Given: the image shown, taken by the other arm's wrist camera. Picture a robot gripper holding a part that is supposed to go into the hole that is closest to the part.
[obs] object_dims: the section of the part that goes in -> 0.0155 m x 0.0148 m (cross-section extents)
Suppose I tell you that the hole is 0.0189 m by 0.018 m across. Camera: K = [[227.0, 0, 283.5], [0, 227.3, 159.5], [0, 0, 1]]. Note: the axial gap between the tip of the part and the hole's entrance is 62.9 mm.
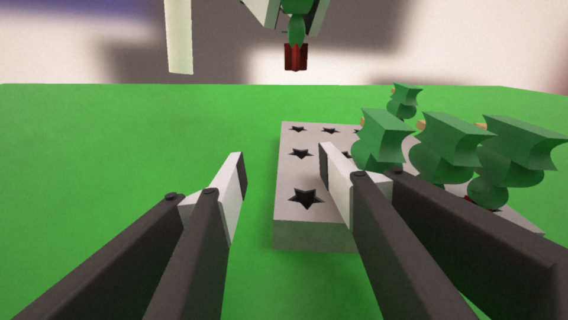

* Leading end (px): (295, 69)
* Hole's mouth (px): (300, 153)
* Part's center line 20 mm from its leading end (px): (296, 37)
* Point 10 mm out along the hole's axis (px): (301, 141)
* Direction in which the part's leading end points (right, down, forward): [0.01, 0.85, 0.53]
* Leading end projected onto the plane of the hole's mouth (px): (290, 152)
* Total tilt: 6°
